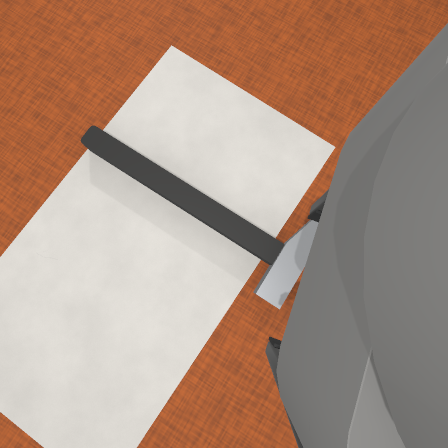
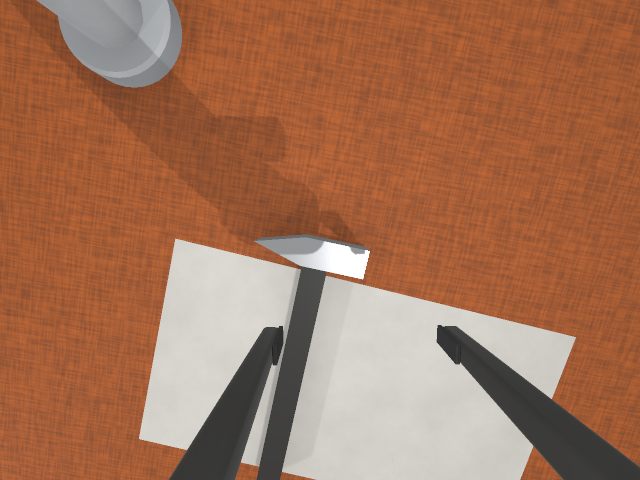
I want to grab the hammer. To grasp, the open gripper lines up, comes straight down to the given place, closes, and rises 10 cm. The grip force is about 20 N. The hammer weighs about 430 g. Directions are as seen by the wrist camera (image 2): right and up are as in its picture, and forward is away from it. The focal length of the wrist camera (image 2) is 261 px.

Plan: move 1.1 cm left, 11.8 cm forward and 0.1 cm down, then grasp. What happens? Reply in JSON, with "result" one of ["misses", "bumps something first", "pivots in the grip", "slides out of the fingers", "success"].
{"result": "success"}

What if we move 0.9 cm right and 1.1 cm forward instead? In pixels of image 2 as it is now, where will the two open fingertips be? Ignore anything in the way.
(305, 326) and (445, 325)

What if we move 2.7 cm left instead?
(223, 334) and (376, 333)

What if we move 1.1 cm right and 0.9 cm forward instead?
(309, 327) and (452, 326)

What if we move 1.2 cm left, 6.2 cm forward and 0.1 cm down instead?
(278, 302) and (377, 301)

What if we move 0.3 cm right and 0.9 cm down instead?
(290, 355) and (443, 354)

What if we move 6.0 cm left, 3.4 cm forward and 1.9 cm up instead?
(187, 279) and (305, 278)

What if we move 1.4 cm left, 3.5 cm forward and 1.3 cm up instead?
(267, 289) and (384, 288)

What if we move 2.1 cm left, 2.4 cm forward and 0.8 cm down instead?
(251, 334) and (378, 333)
